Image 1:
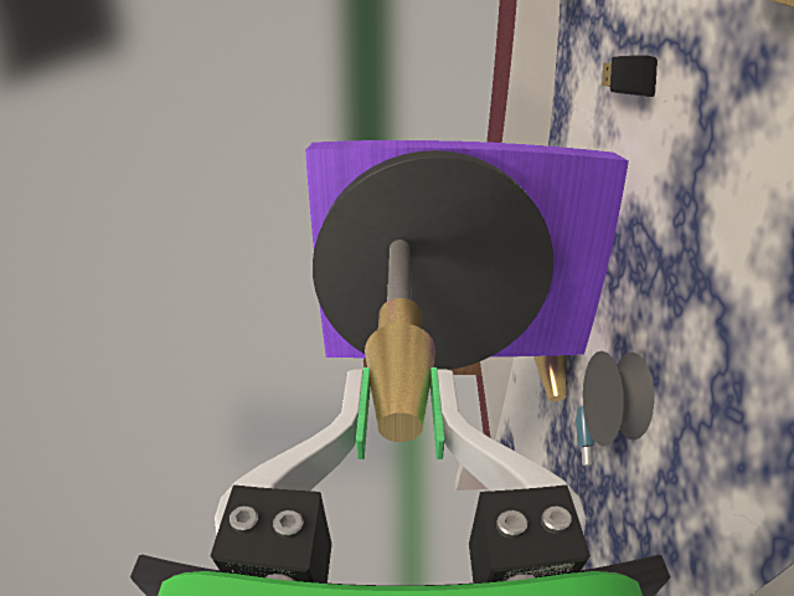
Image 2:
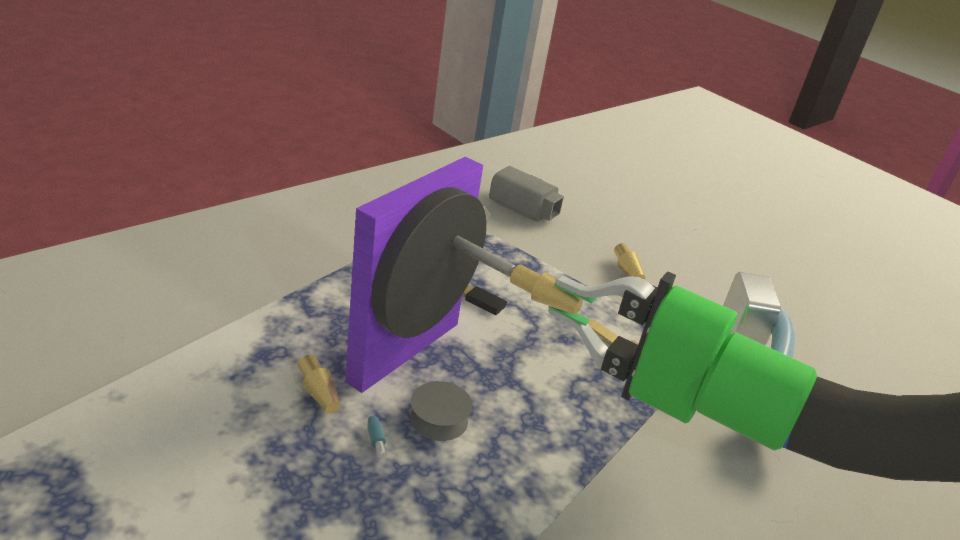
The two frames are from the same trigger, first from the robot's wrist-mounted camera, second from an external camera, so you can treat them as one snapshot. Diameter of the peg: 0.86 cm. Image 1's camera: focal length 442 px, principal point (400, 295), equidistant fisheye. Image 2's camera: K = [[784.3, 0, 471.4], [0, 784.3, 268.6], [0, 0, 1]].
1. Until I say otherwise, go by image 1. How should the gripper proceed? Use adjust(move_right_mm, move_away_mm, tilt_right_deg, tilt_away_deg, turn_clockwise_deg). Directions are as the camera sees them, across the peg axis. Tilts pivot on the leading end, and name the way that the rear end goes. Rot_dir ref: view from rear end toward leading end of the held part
adjust(-0.2, -0.1, 0, 0, 0)
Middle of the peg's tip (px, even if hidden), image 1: (399, 310)
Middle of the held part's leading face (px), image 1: (400, 315)
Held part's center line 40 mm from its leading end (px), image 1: (400, 401)
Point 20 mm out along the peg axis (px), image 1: (399, 347)
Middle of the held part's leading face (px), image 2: (515, 273)
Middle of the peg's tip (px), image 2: (512, 271)
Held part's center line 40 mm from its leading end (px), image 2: (566, 300)
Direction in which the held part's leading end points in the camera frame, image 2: [-0.79, -0.43, 0.43]
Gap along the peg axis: 2.8 mm
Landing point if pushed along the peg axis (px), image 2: (512, 271)
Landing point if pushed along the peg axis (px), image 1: (400, 310)
